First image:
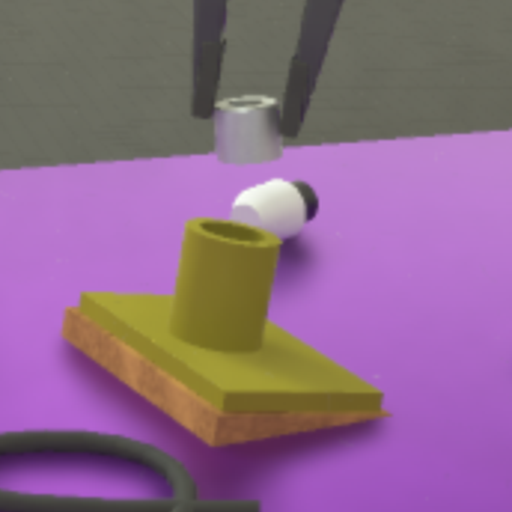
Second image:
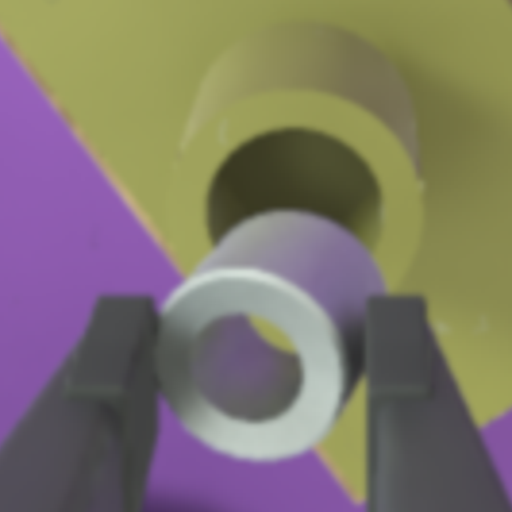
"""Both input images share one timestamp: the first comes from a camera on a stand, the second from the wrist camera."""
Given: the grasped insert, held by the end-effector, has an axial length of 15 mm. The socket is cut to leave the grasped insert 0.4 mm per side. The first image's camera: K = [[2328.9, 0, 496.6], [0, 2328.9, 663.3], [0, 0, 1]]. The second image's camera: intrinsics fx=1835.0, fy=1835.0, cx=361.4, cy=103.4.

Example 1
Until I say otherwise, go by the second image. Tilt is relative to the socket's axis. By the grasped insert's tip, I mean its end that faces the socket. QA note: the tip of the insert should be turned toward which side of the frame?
Left

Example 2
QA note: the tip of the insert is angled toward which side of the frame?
Right

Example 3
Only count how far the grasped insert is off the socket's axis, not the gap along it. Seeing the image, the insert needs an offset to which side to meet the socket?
The left

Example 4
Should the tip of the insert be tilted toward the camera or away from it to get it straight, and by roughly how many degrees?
Away from the camera, 3.0°

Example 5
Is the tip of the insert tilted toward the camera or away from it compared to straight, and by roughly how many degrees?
Toward the camera, 3.0°

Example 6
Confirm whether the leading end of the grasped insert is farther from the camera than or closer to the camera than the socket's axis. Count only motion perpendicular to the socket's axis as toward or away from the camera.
farther
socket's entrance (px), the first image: (233, 231)
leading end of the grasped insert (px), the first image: (250, 157)
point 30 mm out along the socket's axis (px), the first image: (252, 126)
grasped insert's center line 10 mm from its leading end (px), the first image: (246, 121)
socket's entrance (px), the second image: (294, 213)
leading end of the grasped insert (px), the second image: (296, 302)
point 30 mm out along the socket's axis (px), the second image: (282, 322)
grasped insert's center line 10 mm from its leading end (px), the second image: (264, 344)
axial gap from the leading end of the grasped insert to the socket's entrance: 21.8 mm
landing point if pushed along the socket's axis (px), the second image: (303, 225)
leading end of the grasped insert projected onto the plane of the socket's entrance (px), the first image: (236, 233)
